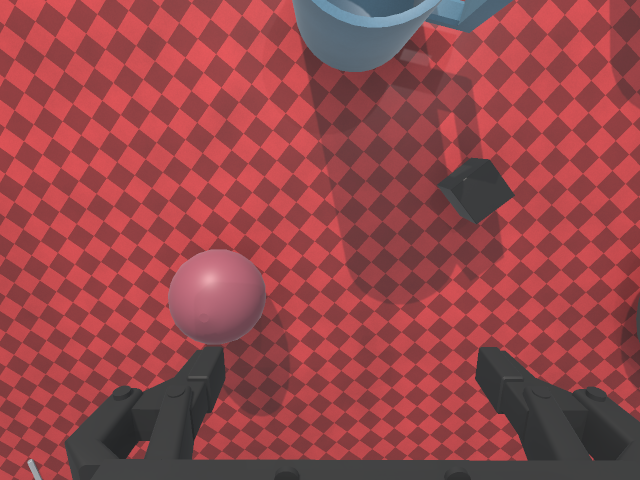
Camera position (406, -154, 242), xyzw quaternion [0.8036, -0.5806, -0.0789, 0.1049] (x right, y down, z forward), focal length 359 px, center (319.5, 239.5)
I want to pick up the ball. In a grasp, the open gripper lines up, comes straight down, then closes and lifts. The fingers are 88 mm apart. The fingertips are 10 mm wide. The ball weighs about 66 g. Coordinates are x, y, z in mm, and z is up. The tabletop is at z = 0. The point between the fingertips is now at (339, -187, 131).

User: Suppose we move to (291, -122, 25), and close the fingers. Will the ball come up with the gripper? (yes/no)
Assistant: yes

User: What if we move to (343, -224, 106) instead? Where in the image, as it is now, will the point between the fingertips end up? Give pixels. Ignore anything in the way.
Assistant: (430, 343)

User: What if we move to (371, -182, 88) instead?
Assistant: (357, 240)

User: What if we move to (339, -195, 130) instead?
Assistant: (370, 366)

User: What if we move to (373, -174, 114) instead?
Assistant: (344, 248)
